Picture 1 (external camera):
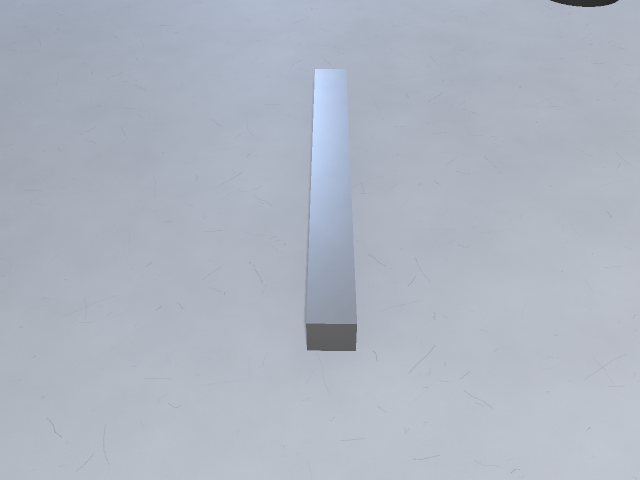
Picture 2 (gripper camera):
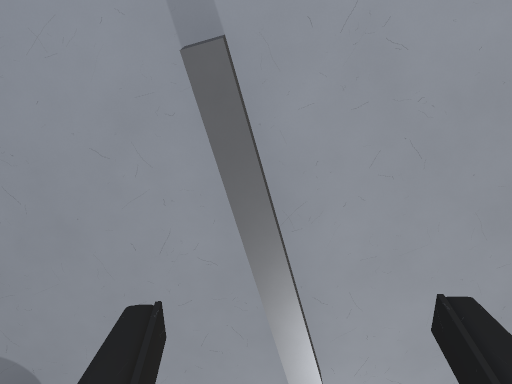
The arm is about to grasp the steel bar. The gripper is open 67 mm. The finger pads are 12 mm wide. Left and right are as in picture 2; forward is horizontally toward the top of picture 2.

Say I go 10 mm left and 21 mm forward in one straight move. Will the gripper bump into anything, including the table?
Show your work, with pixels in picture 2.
Path of the gripper's tip: (298, 315) to (256, 242)
Height above the table: 192 mm to 192 mm
Nothing is in the way.
Answer: No.
